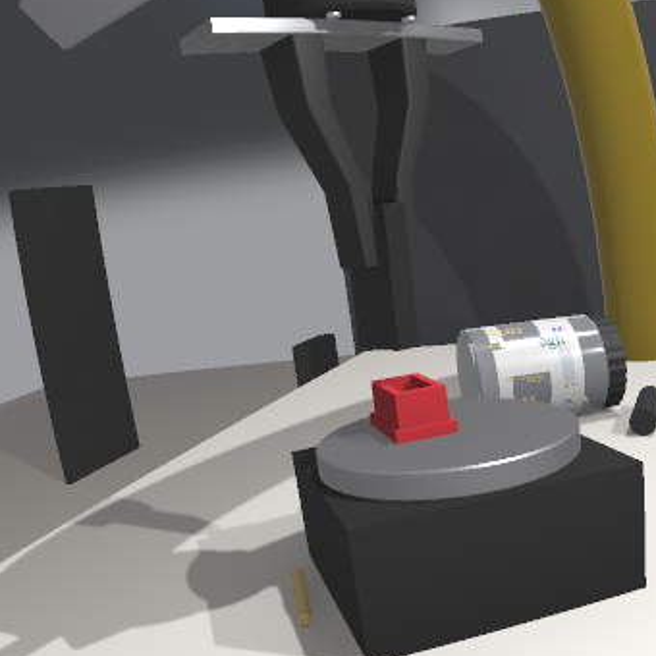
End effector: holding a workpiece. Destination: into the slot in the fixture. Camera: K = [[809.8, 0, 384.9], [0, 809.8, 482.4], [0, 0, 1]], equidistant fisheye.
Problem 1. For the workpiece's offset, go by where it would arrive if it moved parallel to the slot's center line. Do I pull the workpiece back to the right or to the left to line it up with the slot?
right

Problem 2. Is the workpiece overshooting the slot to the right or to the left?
left

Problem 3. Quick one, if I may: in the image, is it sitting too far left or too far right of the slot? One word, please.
left

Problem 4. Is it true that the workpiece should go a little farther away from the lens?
No

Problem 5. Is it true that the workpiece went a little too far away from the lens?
Yes
